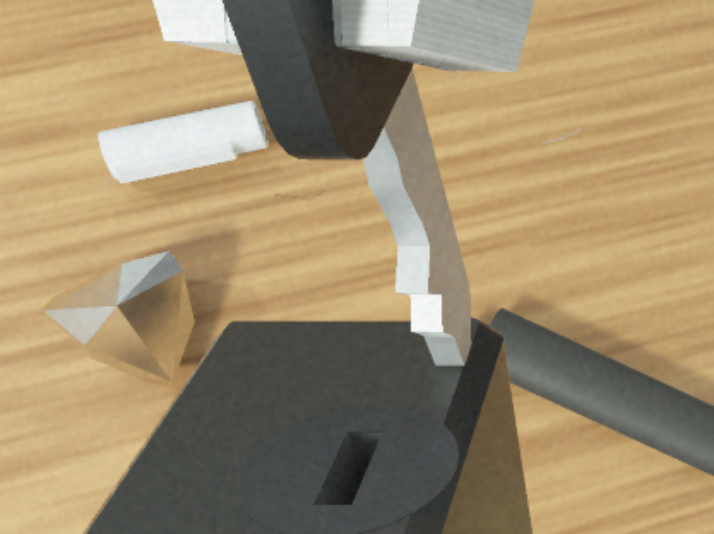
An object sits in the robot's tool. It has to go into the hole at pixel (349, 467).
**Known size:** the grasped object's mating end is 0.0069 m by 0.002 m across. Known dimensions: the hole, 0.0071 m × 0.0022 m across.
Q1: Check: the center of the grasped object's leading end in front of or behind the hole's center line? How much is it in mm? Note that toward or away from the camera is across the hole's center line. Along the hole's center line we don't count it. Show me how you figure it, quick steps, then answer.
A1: Leading end at (453, 354), hole at (349, 467)
Gap along the axis ≈ 0.4 mm
Pushed straight in, it lands at (454, 359)
Its miss has a component of 85.8 px away from the viewer
Scale that way ≈ 8.61 px/mm
Offset = 85.8 / 8.61 = 10.0 mm
Final answer: behind, 10.0 mm
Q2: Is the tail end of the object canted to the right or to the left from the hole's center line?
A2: left
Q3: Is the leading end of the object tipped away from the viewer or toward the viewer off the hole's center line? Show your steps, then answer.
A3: If it were straight, the object would be seen about 59° from end-on
It's seen about 49° from end-on
Its tail end leans 59 - 49 = 10° toward the viewer, so its leading end points away from the viewer
Final answer: away
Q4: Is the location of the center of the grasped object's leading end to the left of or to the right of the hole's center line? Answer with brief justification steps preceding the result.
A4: Leading end at (453, 354), hole at (349, 467)
Gap along the axis ≈ 0.4 mm
Pushed straight in, it lands at (454, 359)
Its miss has a component of 124.8 px to the right
Scale that way ≈ 16.13 px/mm
Offset = 124.8 / 16.13 = 7.7 mm
Final answer: right
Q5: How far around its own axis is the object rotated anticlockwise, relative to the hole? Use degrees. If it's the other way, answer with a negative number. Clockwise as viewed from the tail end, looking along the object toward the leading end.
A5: -4
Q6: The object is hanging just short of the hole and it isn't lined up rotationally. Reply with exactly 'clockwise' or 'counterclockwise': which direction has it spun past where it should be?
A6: clockwise
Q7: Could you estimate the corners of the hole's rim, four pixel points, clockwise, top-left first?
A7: (347, 432), (382, 432), (352, 505), (314, 505)
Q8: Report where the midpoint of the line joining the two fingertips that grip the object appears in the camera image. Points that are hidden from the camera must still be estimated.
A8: (351, 57)
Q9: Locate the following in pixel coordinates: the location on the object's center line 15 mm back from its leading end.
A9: (399, 168)
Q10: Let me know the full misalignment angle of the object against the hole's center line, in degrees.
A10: 11°
